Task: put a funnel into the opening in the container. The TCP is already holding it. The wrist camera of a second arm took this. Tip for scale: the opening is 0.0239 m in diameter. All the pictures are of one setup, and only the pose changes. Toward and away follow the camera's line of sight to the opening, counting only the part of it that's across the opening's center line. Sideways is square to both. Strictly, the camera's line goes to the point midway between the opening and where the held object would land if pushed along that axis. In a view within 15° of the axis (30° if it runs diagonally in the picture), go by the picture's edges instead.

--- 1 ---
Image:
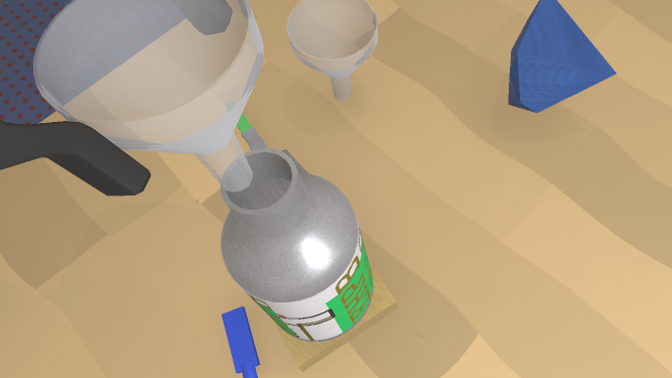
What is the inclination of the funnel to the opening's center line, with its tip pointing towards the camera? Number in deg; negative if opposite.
-2

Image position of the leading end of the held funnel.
(236, 177)

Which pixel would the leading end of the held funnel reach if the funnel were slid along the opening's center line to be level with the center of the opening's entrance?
(239, 181)

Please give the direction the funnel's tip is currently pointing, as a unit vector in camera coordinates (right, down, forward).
[0.06, 0.48, 0.88]

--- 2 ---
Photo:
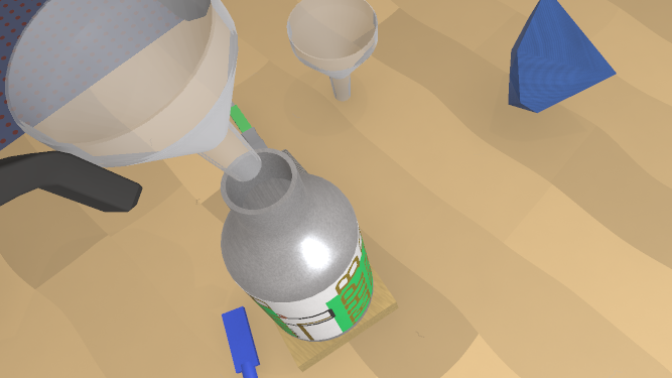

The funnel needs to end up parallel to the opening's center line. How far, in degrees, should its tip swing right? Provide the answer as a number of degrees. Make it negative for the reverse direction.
-10

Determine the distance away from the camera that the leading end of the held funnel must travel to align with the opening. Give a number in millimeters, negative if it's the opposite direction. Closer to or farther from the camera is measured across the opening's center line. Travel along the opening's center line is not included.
-1.4

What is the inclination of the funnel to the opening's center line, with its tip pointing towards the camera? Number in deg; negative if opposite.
-4

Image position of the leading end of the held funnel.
(246, 166)

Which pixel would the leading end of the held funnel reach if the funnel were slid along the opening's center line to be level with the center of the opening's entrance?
(253, 179)

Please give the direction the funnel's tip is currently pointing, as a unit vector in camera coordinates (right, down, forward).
[0.19, 0.36, 0.91]

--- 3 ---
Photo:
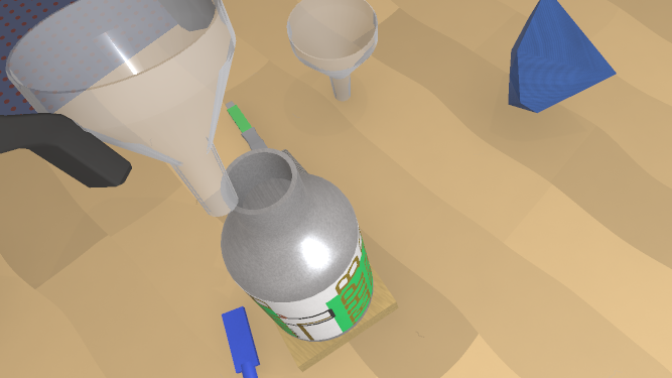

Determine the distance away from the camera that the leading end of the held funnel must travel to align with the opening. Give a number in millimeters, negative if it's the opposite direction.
2.9

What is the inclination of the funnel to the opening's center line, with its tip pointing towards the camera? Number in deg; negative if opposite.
10

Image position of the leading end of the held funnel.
(222, 203)

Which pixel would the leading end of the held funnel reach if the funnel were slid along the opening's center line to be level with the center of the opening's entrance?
(225, 208)

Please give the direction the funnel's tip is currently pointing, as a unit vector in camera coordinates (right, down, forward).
[0.13, 0.66, 0.74]
